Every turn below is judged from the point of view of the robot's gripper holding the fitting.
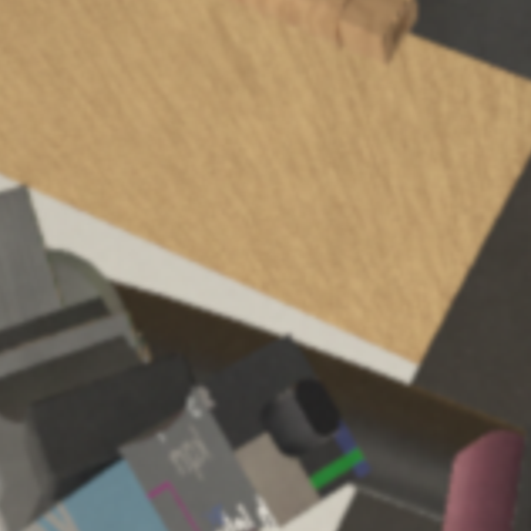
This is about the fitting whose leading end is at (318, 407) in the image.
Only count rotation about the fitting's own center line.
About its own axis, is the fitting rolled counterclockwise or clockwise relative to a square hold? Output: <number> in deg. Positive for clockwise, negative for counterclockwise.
12
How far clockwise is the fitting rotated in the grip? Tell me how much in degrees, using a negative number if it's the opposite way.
12
